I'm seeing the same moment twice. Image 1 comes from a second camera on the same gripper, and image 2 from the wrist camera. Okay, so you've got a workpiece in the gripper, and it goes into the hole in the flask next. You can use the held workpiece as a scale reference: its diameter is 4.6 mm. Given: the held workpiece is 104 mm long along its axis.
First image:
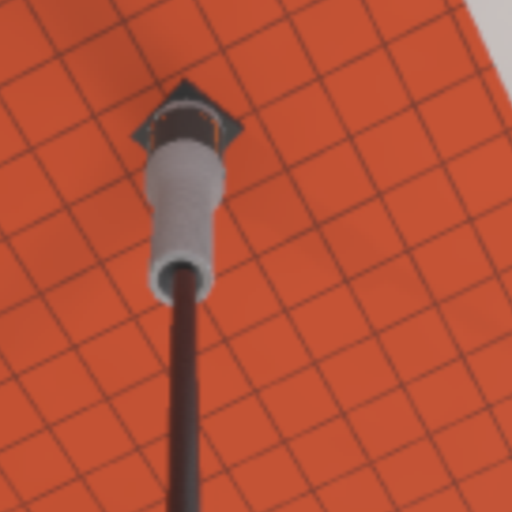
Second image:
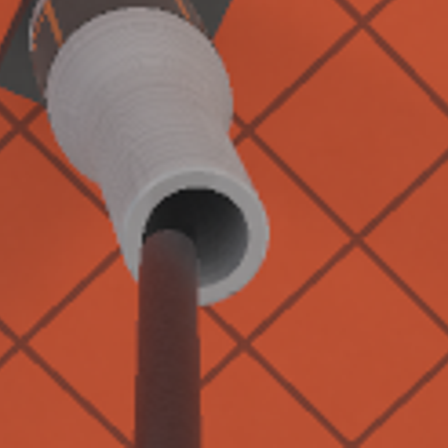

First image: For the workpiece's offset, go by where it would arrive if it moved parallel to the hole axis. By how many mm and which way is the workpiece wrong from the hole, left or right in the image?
1 mm right
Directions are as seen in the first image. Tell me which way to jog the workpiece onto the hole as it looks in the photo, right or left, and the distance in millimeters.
Left, 1 millimeter
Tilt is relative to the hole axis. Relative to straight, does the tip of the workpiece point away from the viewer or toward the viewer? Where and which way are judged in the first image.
away
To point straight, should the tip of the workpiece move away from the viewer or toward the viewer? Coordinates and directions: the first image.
toward
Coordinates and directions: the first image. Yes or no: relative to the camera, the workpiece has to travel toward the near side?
No
